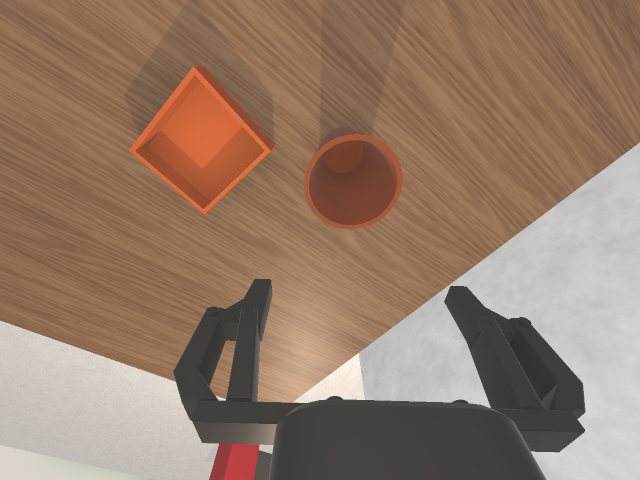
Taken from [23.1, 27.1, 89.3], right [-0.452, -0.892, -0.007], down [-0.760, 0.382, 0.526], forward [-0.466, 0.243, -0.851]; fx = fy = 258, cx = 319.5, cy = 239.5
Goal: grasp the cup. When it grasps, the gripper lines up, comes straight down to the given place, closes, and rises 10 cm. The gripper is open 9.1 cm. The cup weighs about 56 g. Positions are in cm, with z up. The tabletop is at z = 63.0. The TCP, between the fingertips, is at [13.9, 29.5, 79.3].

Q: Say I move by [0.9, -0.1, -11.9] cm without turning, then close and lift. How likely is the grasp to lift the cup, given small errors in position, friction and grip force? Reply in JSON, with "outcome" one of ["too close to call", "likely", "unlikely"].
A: {"outcome": "too close to call"}

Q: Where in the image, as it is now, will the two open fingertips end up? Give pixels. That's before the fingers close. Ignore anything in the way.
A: [289, 189] and [390, 193]
